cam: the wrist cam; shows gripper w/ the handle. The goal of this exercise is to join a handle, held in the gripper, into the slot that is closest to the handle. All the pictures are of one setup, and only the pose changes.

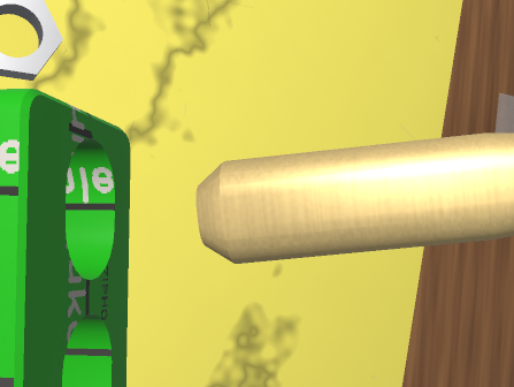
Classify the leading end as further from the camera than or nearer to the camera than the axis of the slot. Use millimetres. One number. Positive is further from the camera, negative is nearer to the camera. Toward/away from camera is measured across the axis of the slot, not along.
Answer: -6
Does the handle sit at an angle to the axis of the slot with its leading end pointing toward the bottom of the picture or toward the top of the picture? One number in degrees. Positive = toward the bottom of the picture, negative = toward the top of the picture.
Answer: 6.1
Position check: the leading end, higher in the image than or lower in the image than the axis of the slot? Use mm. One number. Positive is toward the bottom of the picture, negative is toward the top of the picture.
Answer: 1

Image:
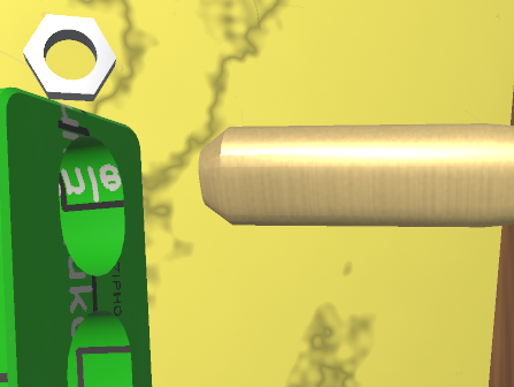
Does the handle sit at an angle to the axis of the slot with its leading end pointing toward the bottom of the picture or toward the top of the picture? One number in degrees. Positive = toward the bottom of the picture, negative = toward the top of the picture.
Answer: -4.9
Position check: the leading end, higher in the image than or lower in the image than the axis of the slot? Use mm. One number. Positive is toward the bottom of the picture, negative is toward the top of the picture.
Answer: -3

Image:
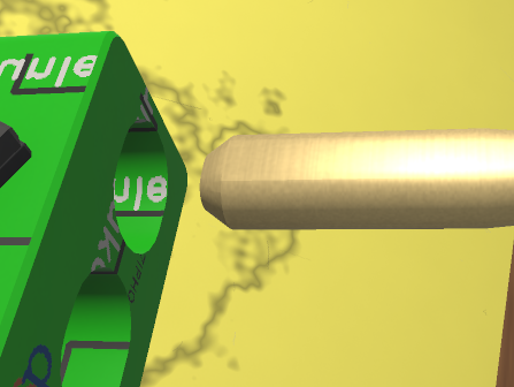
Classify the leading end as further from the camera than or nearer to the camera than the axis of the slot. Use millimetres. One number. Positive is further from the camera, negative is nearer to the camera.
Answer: -3
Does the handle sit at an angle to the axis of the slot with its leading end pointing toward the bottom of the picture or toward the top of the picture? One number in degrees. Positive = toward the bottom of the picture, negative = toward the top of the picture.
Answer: 0.0
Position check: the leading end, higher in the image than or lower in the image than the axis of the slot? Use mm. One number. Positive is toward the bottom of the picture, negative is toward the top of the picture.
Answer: 0

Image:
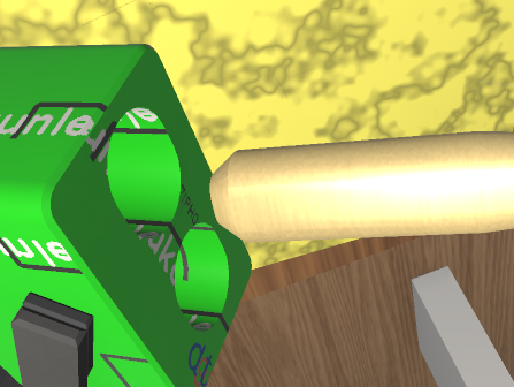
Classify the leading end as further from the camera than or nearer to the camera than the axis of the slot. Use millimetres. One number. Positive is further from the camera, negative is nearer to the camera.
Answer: 4
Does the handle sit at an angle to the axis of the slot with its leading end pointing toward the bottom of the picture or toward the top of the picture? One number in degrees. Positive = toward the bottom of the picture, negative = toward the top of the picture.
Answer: 5.9
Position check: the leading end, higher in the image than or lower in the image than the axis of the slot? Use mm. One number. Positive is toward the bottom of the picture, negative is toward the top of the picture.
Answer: 3
